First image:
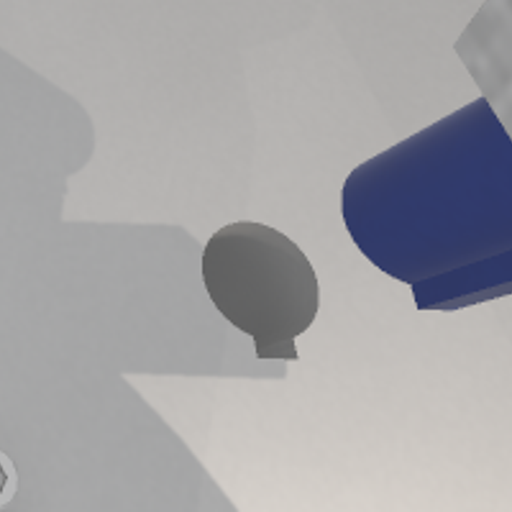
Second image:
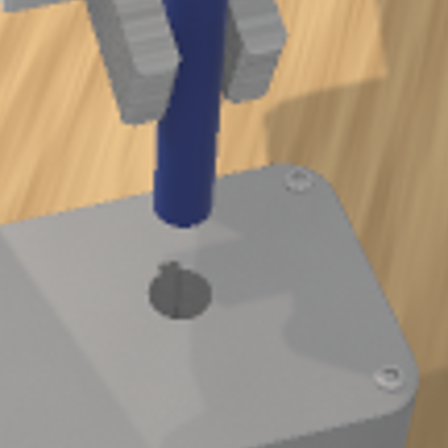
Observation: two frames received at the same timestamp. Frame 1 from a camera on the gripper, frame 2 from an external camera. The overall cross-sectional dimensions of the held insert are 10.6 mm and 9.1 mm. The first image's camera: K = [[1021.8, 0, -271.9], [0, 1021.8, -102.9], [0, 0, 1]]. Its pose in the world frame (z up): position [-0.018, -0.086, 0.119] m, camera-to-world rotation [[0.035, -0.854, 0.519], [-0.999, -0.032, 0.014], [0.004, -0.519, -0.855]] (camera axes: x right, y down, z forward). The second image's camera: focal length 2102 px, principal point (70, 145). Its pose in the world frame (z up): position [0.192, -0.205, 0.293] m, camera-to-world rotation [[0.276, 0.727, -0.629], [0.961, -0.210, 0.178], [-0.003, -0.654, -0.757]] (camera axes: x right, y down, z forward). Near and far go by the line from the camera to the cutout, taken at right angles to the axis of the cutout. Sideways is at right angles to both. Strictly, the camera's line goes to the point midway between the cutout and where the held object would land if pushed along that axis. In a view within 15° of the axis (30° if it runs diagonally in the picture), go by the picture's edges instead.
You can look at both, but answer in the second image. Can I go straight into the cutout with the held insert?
Yes. It's lined up and straight, so guide it straight in.

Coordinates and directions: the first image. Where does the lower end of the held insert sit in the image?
(407, 220)

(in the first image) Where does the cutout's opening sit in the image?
(260, 279)

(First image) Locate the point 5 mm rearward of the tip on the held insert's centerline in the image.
(450, 201)

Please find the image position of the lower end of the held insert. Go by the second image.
(182, 204)

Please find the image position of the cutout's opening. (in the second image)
(180, 294)

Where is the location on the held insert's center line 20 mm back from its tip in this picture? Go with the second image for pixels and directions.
(188, 117)

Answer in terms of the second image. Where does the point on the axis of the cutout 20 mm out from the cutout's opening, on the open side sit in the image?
(184, 215)

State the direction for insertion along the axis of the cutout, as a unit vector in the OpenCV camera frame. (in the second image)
[0.00, 0.65, 0.76]

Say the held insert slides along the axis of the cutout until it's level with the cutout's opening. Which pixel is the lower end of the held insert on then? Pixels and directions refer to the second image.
(177, 293)

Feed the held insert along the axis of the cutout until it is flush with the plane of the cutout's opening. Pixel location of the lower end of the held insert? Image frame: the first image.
(264, 282)
